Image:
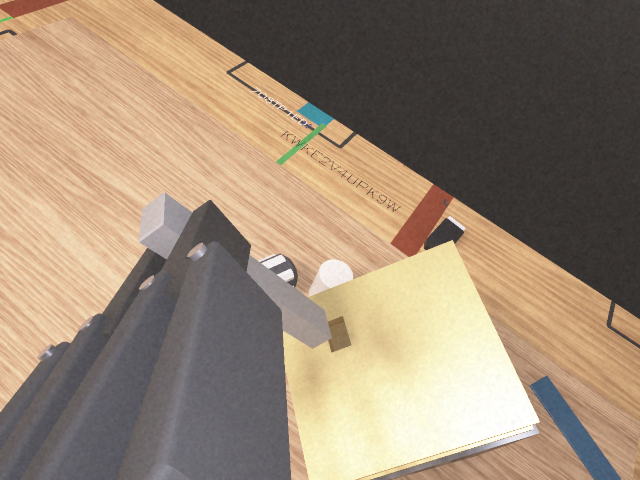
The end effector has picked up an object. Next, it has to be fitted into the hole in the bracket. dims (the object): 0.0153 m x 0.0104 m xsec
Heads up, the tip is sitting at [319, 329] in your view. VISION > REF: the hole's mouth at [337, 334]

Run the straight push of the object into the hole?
Not yet. Tilt the object's back end 14° right and 9° toward the bottom of the picture, pivoting on its tip. Roll it 4° clockwise, as seen from its back end. Move the object 1.4 mm right and 3.4 mm toward the top of the picture. Then slide it straight in.

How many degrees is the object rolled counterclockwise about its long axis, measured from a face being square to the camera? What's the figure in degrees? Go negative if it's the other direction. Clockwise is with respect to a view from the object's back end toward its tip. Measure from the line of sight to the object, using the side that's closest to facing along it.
-35

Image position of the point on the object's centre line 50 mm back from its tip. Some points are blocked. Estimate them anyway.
[246, 280]

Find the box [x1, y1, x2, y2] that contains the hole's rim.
[323, 315, 351, 352]

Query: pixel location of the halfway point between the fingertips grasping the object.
[202, 242]

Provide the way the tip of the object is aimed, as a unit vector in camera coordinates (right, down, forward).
[0.55, 0.50, 0.67]

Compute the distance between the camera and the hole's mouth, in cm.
22.8 cm

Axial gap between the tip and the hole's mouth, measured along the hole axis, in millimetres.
22.2 mm

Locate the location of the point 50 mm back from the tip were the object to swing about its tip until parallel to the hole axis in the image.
[272, 293]

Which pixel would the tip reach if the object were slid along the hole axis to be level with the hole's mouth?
[334, 341]

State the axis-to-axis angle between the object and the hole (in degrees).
17°
